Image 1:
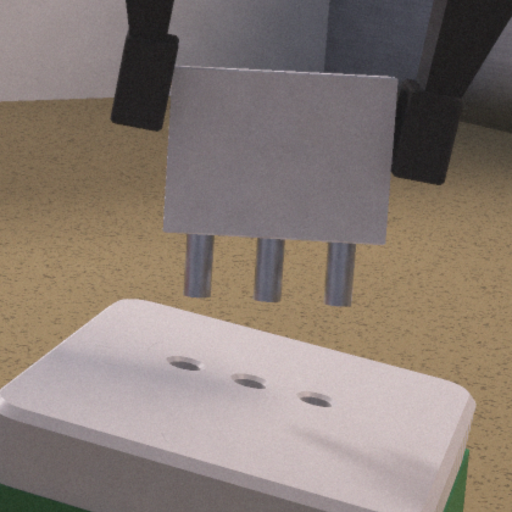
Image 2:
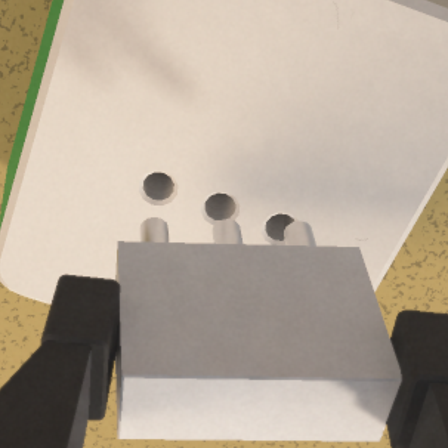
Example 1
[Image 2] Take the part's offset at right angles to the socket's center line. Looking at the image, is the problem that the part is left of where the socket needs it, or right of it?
It's right of it.

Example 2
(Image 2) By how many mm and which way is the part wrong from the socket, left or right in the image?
1.1 mm right

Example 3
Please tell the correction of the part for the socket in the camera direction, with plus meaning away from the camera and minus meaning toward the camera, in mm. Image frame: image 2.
+4.9 mm

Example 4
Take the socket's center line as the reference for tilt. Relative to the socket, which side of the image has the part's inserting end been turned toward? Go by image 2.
Left

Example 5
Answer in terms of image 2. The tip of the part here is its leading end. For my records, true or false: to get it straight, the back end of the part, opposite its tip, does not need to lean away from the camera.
True

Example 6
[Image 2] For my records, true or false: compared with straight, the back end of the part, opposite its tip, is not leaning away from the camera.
False

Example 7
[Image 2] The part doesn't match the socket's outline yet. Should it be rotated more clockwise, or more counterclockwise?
It should be rotated more clockwise.

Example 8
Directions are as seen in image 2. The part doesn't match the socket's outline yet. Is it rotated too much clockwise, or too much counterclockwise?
It's rotated too much counterclockwise.
